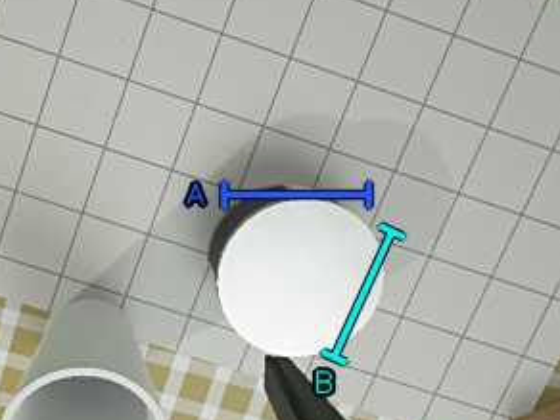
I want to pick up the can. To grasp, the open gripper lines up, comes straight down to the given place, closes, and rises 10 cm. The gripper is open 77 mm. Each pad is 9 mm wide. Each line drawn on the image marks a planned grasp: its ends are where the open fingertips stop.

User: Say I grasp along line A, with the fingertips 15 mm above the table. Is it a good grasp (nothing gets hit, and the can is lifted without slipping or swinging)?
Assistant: No
